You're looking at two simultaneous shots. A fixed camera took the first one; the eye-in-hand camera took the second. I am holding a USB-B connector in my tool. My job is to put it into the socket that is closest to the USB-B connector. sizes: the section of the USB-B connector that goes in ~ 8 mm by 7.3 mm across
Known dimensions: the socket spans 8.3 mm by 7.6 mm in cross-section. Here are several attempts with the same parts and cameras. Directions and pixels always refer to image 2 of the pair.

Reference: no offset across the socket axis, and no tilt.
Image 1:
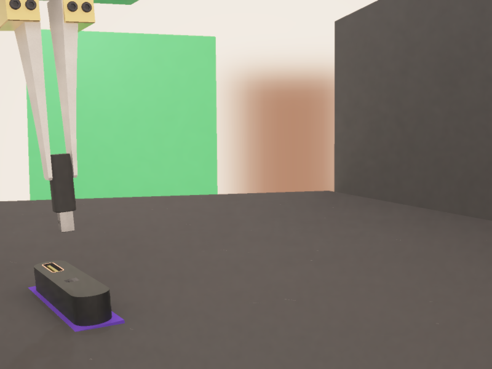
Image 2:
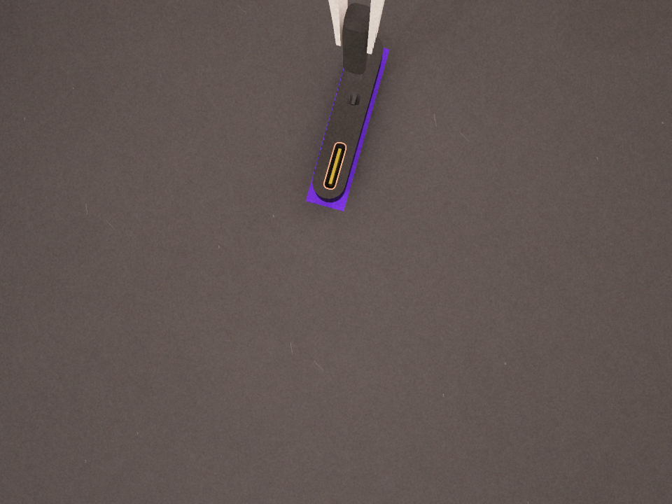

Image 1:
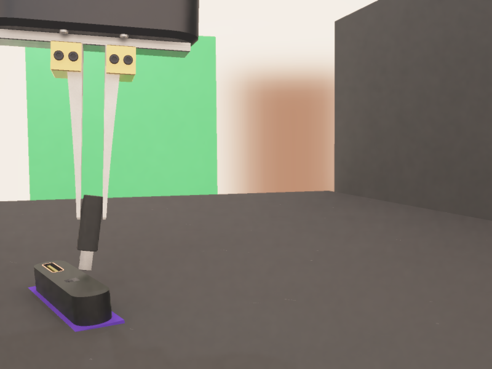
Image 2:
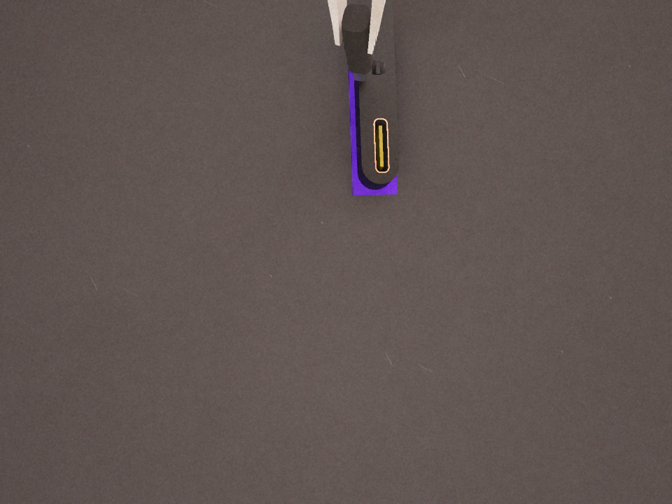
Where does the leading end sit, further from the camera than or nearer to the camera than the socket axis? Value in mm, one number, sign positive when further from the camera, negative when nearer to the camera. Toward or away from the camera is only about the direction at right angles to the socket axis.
-9.1

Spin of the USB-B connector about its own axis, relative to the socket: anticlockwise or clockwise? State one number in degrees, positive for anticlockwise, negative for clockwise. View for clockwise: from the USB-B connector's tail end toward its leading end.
-14.3

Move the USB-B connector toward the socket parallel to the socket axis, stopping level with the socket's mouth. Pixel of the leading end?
(361, 77)

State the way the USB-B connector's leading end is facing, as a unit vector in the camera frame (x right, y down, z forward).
[0.13, 0.01, 0.99]
